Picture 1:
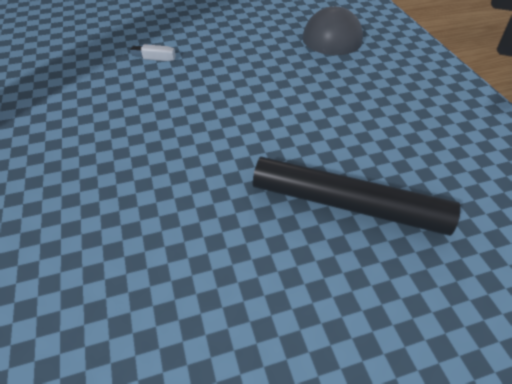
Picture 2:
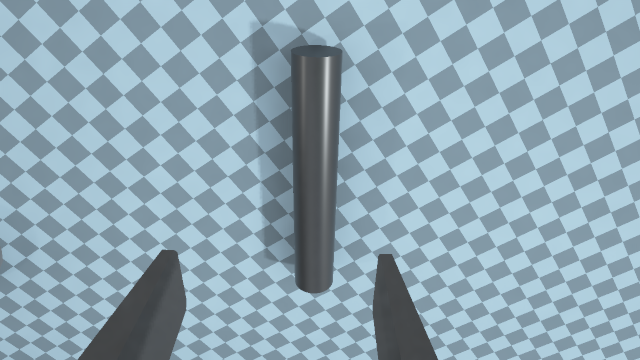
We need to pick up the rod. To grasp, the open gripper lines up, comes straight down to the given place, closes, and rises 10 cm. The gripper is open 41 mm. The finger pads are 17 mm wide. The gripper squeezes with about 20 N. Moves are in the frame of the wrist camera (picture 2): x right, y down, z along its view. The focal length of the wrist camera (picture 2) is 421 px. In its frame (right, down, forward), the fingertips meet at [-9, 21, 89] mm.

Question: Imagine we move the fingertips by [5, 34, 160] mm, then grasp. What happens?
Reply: It's held firmly, and lifts cleanly.
